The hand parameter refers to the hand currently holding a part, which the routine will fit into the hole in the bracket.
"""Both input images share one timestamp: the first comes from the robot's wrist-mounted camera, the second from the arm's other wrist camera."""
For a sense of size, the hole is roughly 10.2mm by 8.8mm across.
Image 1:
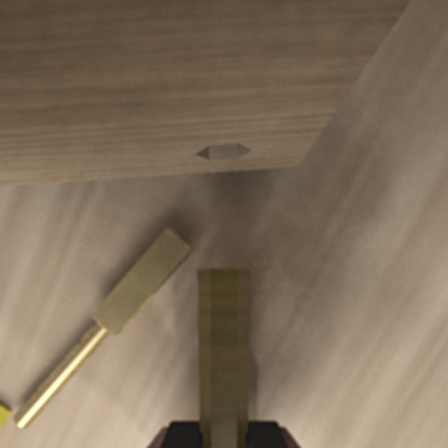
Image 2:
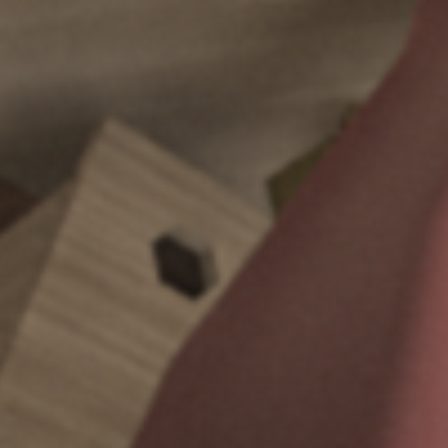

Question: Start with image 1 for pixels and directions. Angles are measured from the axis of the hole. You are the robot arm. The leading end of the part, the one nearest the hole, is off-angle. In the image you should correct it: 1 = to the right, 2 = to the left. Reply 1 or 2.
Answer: 2
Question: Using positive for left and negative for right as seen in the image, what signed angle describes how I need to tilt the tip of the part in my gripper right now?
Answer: 3.6°
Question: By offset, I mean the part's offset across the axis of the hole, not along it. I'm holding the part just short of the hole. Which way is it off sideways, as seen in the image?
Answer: Left.
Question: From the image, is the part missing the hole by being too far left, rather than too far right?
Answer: Yes
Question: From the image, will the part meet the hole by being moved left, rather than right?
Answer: No
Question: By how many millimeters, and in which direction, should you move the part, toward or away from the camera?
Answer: 1 mm away from the camera
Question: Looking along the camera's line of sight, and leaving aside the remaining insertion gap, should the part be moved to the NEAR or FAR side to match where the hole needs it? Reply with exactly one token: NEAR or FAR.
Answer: FAR
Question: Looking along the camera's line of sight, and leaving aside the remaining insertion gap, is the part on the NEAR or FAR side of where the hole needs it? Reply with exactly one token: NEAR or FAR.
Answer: NEAR
